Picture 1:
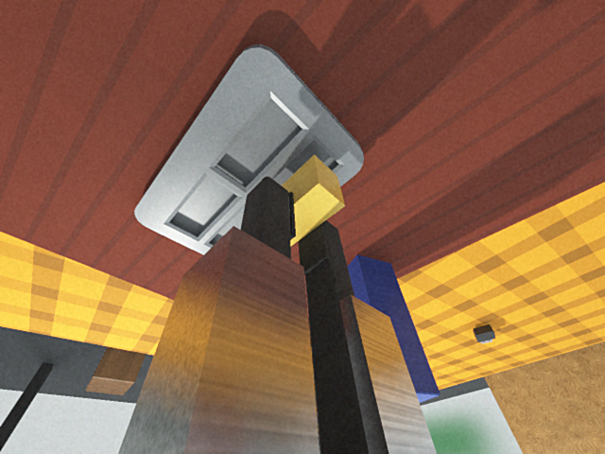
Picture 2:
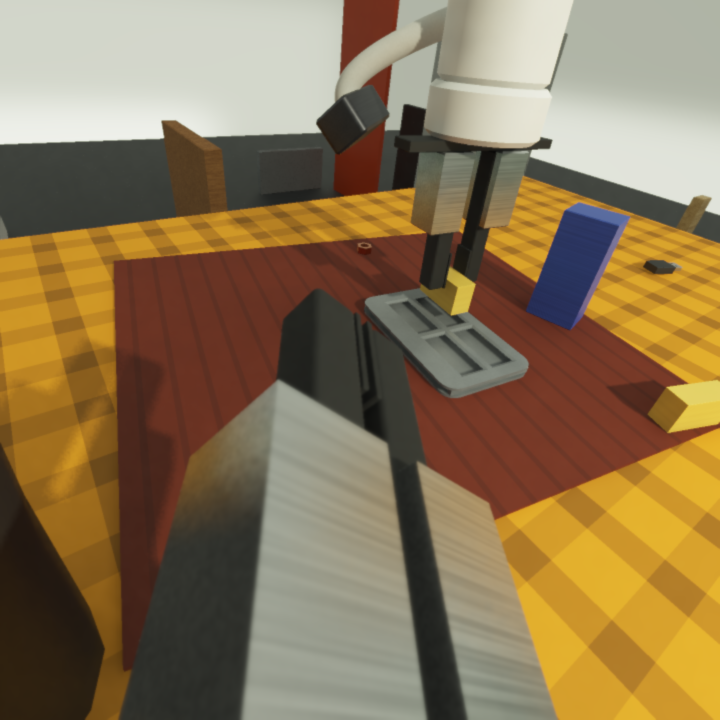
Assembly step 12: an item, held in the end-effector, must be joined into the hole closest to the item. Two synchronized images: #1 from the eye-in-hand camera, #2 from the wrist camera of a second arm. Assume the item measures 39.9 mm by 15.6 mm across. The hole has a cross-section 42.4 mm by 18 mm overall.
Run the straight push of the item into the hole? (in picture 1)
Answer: Yes. It's lined up and straight, so slide it straight in.
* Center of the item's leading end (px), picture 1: (295, 192)
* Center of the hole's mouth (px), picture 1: (296, 181)
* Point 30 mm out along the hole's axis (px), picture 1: (297, 220)
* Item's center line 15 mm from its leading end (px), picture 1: (296, 211)
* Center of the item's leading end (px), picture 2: (443, 300)
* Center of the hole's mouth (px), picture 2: (439, 309)
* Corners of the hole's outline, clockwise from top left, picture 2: (415, 297), (433, 294), (466, 321), (446, 325)
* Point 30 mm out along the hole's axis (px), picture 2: (448, 273)
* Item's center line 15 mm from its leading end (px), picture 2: (447, 282)
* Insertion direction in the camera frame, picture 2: [-0.09, 0.79, 0.61]
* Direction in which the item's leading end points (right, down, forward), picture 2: [-0.09, 0.79, 0.61]
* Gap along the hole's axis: 8.3 mm
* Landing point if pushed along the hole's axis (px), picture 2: (440, 309)
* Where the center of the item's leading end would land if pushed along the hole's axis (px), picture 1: (295, 182)
